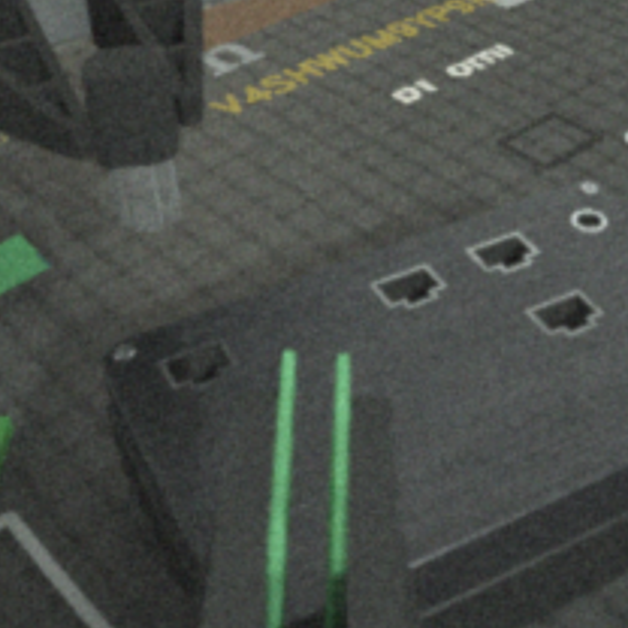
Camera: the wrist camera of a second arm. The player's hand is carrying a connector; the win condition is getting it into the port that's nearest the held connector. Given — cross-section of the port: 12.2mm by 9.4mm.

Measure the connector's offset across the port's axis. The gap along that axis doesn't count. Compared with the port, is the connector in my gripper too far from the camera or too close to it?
It's too far from the camera.
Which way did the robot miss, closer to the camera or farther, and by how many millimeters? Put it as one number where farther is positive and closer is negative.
+12.6 mm
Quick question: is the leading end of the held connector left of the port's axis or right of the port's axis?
Left
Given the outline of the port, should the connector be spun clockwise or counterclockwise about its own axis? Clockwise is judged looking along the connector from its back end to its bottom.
Counterclockwise
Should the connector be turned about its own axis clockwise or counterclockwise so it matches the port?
Counterclockwise
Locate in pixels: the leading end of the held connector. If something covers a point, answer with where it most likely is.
[150, 215]
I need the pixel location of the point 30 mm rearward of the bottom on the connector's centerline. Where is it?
[126, 79]
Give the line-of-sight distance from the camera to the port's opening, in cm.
22.1 cm
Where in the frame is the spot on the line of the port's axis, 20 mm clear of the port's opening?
[184, 287]
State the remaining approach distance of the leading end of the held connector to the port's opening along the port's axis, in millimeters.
29.1 mm
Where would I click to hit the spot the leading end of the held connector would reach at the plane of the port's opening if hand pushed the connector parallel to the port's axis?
[171, 326]
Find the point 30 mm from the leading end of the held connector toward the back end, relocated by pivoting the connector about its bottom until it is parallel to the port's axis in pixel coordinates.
[127, 80]
